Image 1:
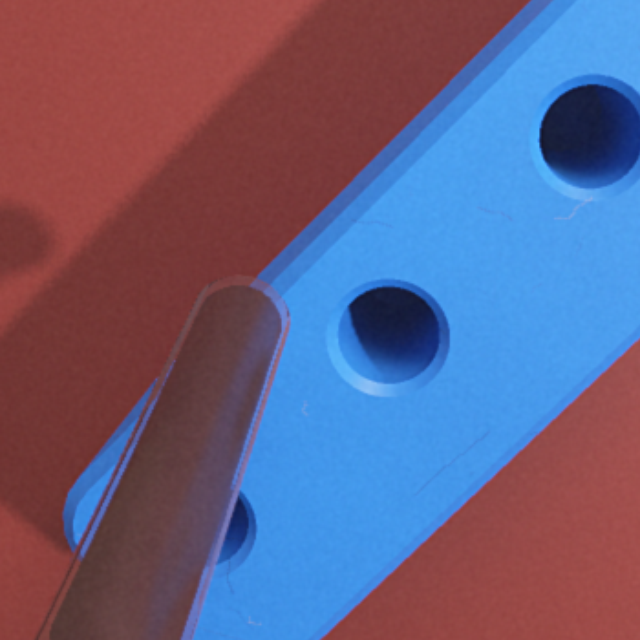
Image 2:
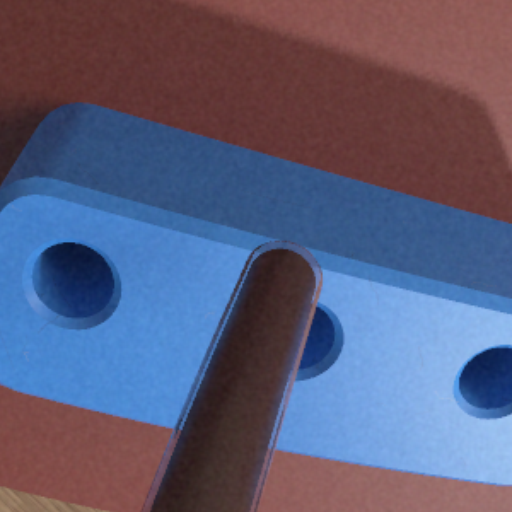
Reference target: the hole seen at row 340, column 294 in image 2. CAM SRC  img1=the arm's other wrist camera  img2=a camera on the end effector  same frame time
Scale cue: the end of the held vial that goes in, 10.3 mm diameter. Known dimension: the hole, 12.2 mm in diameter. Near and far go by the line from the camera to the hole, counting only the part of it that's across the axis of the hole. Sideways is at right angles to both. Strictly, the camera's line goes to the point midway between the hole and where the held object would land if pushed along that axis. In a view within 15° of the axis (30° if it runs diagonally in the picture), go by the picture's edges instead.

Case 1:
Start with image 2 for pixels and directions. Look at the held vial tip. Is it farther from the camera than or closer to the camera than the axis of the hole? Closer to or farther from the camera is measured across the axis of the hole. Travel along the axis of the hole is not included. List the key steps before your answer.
Image 2: tip at x=285, y=271, hole at x=294, y=340
Image 1: tip at x=244, y=312, hole at x=388, y=338
Let g be the gap along the axis, d the offset away from image 2's camera, and s the offset to the right in image 2
s ≈ -0.1 mm
In image 2 it looks -9.0 mm out along the axis: 0.54 g + 0.84 d = -9.0
In image 1 it looks -15.8 mm across the axis (right is positive): 0.98 d + 0.2 s = -15.8
Solving: g = 8.4 mm, d = -16.1 mm
=> closer
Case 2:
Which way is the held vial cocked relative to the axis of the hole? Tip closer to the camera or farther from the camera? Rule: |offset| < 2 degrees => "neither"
closer
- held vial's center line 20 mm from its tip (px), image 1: x=196, y=432
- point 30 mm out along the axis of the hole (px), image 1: x=370, y=444
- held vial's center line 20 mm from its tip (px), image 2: x=249, y=368
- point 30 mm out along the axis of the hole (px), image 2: x=315, y=475
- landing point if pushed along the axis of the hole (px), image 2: x=281, y=242
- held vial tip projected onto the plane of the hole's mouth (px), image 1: x=258, y=291
